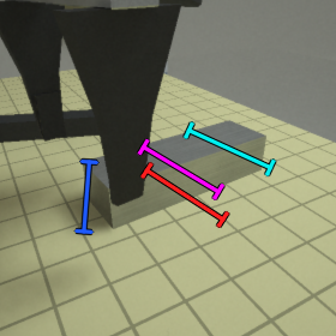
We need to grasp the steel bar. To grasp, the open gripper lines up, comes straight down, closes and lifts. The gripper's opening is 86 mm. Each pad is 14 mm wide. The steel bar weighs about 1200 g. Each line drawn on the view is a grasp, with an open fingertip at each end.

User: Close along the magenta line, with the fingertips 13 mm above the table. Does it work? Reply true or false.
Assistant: true
